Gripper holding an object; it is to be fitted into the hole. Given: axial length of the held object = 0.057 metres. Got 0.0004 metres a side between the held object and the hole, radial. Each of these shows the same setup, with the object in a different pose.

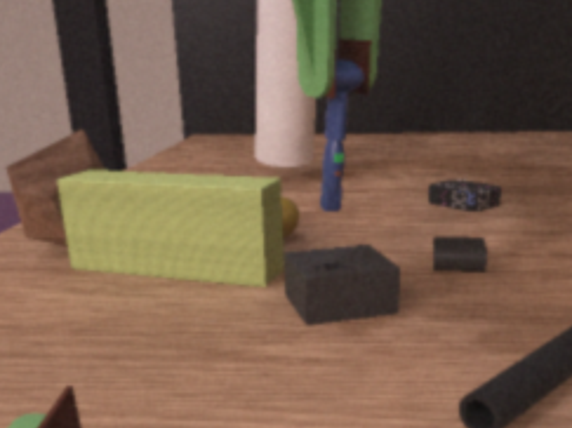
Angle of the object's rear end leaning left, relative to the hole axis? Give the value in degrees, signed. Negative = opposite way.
-4
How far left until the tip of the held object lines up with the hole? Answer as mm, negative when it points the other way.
-1.1
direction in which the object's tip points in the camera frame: [-0.05, 0.95, 0.31]

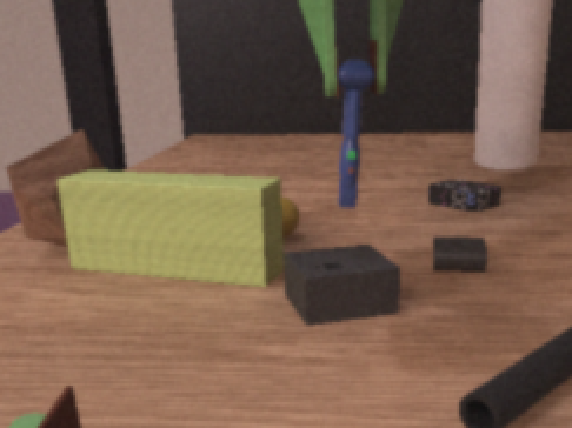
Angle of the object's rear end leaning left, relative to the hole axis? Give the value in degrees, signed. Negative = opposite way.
-3
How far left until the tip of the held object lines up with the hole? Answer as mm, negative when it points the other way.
5.7
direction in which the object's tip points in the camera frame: [-0.04, 0.96, 0.27]

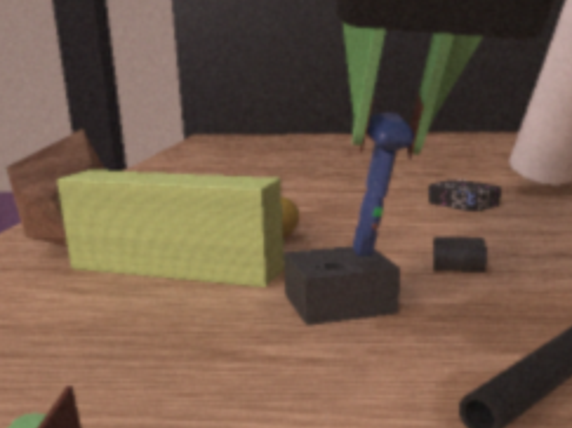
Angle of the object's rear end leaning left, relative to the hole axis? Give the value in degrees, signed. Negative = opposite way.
-10
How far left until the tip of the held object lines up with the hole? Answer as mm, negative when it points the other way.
11.8
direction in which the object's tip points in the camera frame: [-0.14, 0.81, 0.57]
